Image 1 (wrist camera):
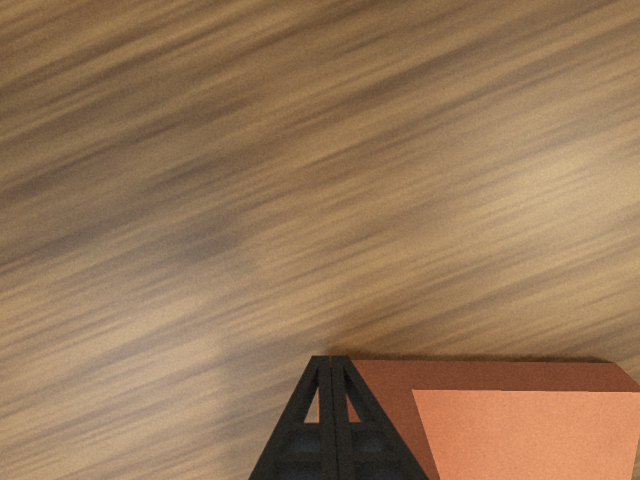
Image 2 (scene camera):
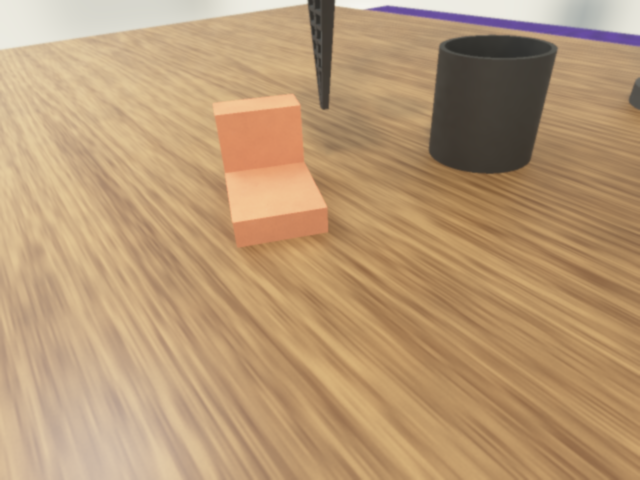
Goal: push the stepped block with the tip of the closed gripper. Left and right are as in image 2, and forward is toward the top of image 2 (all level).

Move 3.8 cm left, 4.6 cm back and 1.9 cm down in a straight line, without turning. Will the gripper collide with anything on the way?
Yes
